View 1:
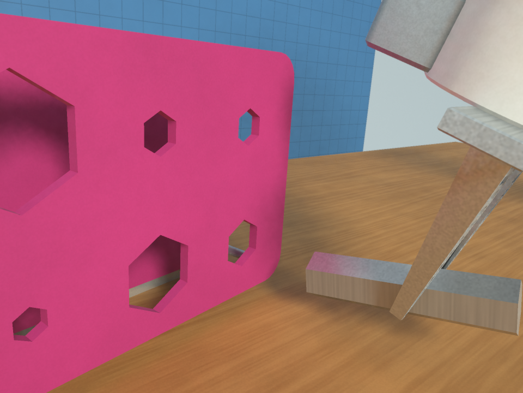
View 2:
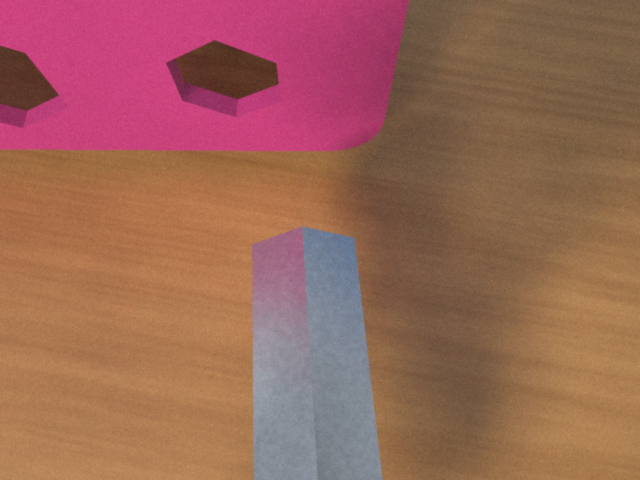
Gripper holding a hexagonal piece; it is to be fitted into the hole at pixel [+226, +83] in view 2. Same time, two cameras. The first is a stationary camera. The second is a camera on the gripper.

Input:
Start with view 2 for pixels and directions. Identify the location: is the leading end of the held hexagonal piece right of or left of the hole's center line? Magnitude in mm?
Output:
Right, 16.1 mm

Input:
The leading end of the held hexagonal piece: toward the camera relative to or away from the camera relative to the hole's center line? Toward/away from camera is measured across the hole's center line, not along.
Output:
Away

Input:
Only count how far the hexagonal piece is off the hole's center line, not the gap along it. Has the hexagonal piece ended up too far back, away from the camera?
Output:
Yes

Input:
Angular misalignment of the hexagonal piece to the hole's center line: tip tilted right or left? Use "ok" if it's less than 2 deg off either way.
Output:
Left

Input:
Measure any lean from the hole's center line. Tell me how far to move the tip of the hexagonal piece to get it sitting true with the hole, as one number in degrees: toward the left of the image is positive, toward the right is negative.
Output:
-3°

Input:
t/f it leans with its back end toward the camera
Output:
true

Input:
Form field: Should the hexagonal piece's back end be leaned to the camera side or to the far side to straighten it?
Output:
The back end should be leaned 9° to the far side.
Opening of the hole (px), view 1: (242, 243)
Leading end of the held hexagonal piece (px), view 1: (315, 273)
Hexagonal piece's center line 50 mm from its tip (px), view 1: (431, 293)
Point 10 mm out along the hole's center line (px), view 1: (259, 249)
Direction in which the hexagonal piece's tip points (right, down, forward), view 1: [-0.83, -0.05, 0.56]
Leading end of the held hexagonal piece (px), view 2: (304, 254)
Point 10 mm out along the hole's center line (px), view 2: (222, 128)
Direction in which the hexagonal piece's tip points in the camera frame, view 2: [-0.07, -0.88, 0.47]
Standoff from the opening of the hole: 30.9 mm
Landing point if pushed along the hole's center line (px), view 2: (307, 113)
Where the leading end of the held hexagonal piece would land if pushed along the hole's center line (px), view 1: (261, 254)

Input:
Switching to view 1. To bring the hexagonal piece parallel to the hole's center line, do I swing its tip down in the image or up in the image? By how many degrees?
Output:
Up, 10 deg

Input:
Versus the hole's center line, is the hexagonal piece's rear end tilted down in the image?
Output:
No
